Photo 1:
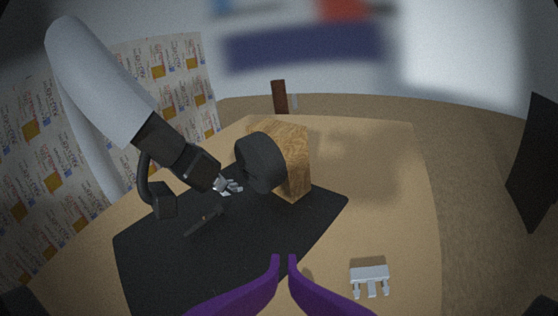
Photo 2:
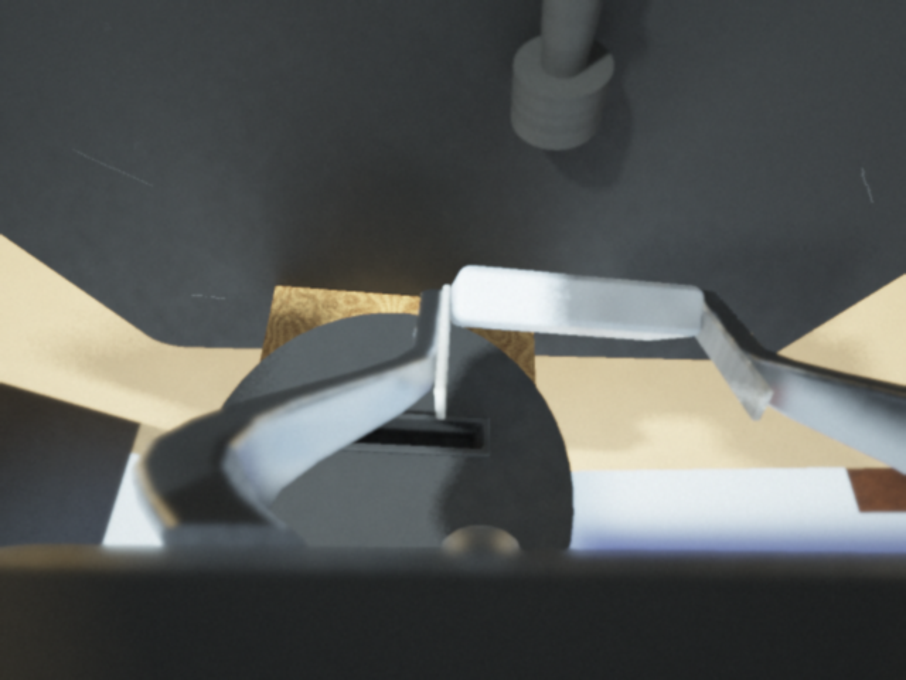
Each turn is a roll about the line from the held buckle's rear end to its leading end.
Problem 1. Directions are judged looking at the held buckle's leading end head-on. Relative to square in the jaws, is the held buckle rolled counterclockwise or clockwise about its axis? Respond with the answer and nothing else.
Counterclockwise
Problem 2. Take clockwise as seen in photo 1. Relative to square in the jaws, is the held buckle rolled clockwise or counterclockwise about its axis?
Clockwise
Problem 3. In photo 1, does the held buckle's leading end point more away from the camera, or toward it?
Away
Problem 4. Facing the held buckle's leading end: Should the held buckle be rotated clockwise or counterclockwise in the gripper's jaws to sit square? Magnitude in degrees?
3° clockwise
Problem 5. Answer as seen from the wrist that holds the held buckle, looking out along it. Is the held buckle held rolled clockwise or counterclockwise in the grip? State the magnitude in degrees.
3° clockwise
